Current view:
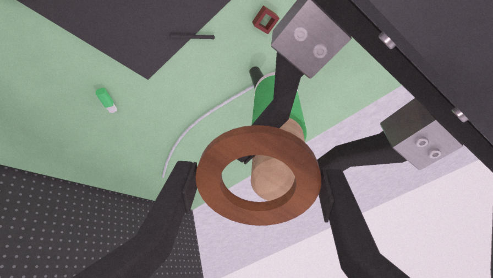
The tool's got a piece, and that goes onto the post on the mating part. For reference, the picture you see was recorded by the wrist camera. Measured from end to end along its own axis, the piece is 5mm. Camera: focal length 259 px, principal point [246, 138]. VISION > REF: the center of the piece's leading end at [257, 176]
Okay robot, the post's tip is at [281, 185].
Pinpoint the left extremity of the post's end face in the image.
[255, 185]

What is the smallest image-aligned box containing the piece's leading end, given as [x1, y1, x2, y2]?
[199, 124, 318, 216]

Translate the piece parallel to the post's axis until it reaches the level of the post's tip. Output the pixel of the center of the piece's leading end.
[258, 160]

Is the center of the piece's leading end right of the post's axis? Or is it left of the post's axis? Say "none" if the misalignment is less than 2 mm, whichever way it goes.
left

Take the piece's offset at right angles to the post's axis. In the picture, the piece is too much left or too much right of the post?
Too much left

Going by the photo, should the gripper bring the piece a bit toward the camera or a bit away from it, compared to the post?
A bit away from the camera, 12.8 mm.

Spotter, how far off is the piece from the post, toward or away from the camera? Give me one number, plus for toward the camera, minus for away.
+12.8 mm

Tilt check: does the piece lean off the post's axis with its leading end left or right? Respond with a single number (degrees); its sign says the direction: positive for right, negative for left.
-0.4
